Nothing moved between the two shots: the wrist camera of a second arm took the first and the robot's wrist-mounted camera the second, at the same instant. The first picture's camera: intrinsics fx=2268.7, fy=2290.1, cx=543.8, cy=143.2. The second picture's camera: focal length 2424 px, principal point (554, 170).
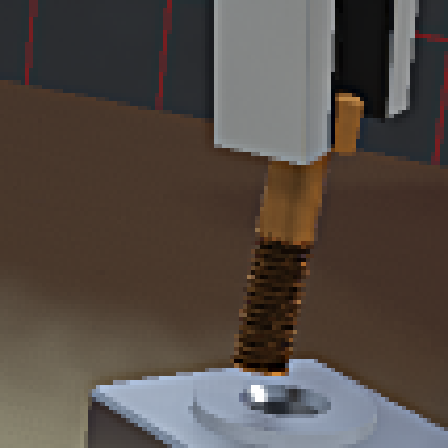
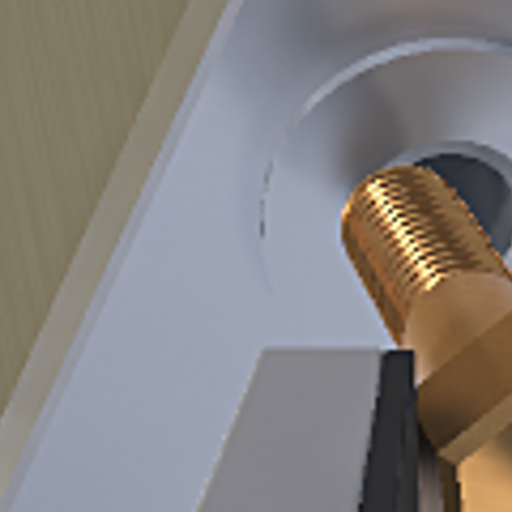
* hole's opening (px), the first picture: (285, 400)
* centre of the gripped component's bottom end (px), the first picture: (259, 369)
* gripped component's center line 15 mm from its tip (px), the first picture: (281, 257)
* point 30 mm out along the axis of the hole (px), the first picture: (309, 181)
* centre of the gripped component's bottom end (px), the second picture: (399, 220)
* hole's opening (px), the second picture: (450, 228)
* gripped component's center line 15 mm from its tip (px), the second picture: (457, 314)
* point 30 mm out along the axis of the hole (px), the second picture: (494, 434)
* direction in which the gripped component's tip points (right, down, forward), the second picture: [-0.28, -0.34, 0.90]
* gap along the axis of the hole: 5 mm
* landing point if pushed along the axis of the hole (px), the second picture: (395, 194)
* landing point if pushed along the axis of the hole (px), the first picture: (255, 403)
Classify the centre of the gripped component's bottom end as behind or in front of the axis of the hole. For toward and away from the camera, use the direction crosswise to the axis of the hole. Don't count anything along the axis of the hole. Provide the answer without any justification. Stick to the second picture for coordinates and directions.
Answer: in front
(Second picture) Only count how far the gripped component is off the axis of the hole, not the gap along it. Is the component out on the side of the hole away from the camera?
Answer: No
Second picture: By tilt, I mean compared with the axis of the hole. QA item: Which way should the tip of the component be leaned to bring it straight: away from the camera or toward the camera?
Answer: The tip should be leaned 1.9° away from the camera.
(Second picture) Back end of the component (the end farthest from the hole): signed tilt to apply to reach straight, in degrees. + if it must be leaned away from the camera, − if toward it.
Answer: -1.9°
